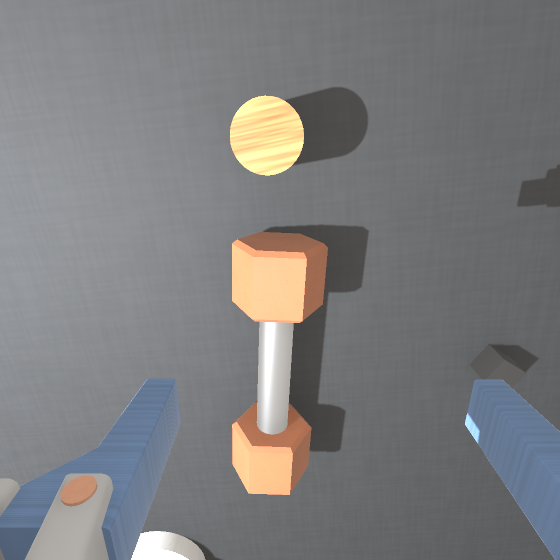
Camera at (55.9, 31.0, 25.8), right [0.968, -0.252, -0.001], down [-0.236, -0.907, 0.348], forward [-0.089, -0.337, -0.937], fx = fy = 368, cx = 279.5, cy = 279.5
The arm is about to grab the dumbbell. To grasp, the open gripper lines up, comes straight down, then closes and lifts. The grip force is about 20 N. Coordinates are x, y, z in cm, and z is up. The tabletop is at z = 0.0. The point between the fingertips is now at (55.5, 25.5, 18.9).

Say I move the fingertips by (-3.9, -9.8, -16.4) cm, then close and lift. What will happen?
It's held firmly, and lifts cleanly.

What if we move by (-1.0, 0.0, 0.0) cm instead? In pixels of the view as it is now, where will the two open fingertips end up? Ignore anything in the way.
(139, 410) and (427, 411)

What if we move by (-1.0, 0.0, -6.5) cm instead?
(196, 298) and (363, 299)

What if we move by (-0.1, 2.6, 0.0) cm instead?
(129, 301) and (454, 301)

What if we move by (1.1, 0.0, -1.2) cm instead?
(230, 362) and (490, 362)

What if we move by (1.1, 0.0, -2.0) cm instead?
(234, 345) and (474, 346)

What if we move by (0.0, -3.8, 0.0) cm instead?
(228, 518) and (480, 518)

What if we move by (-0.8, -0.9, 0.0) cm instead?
(159, 440) and (438, 440)
